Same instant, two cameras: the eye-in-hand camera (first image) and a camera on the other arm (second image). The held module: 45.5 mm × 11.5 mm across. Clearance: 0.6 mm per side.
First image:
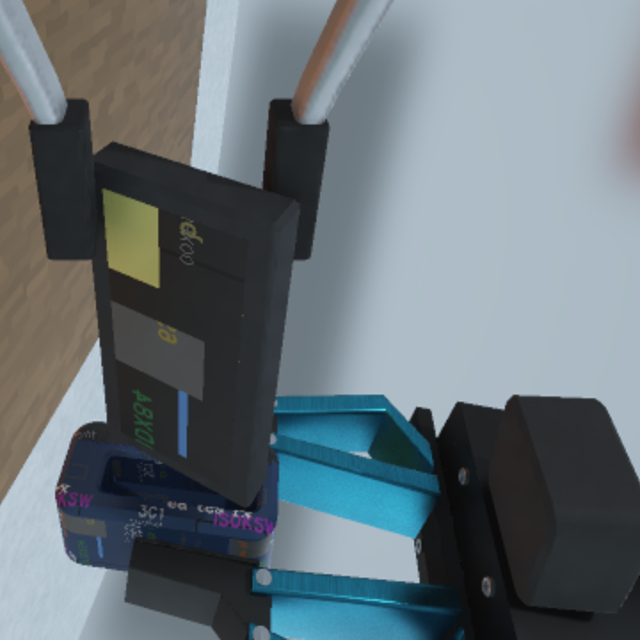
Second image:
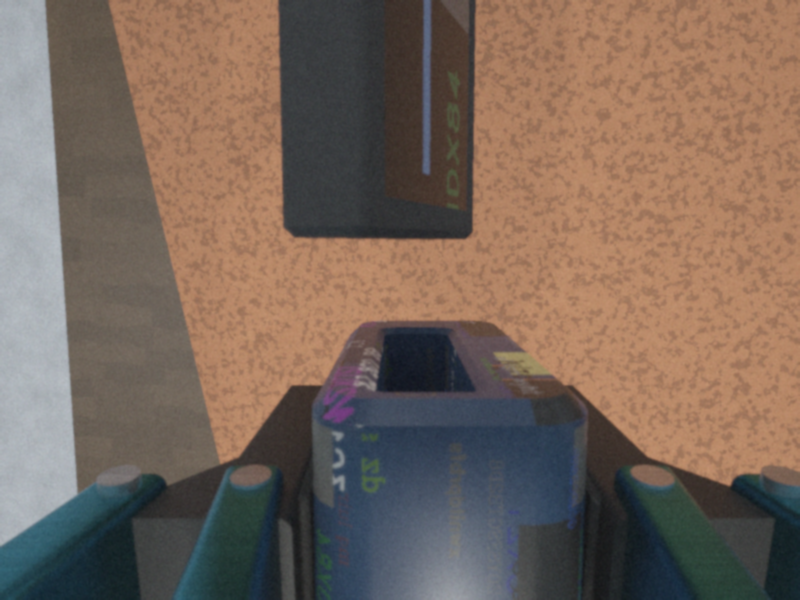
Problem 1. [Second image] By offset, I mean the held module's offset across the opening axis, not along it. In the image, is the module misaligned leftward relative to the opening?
Yes
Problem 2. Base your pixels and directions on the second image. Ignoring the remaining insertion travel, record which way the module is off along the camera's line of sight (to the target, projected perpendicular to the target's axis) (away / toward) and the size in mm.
Toward, 2 mm
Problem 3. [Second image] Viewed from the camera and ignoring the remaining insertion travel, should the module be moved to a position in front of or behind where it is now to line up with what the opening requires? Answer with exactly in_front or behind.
behind
